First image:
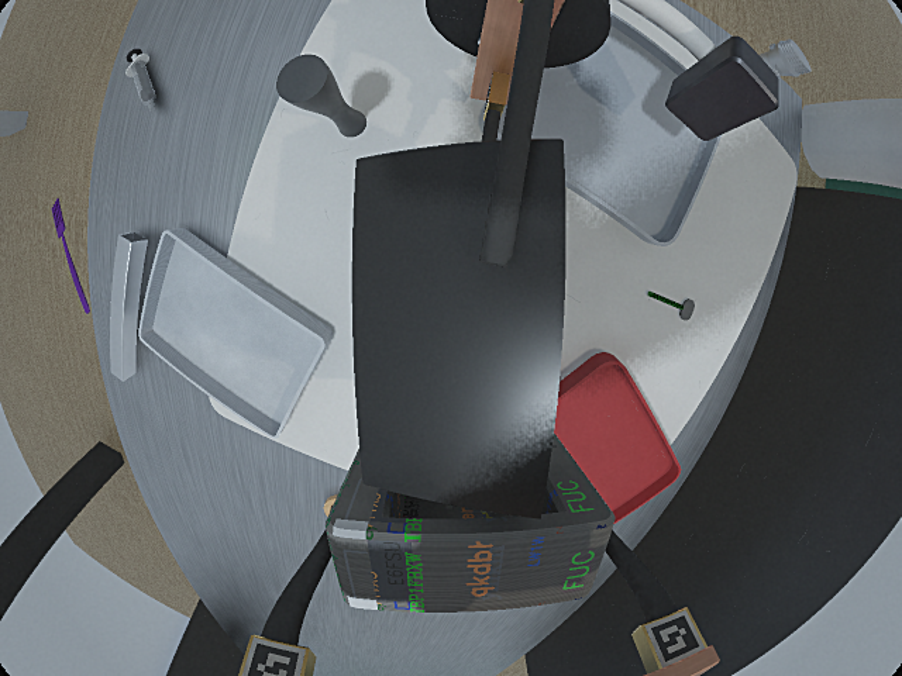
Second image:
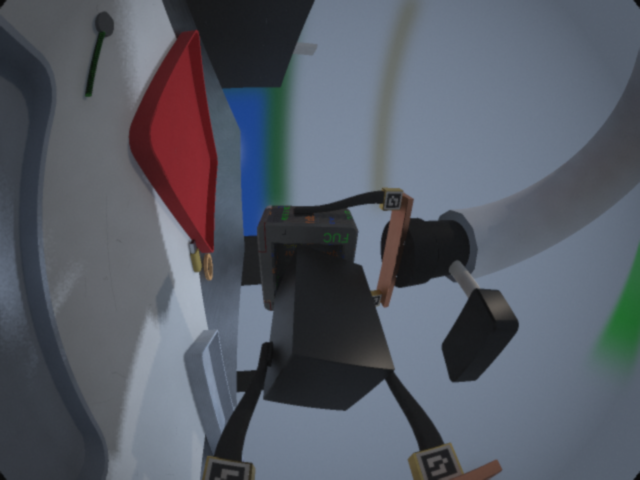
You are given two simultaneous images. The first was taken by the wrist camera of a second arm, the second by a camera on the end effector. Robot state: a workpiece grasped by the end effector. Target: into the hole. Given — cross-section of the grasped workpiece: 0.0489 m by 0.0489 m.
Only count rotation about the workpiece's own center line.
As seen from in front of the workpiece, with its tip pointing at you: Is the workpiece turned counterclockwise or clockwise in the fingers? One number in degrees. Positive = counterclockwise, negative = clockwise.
20

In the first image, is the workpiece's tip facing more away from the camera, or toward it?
away
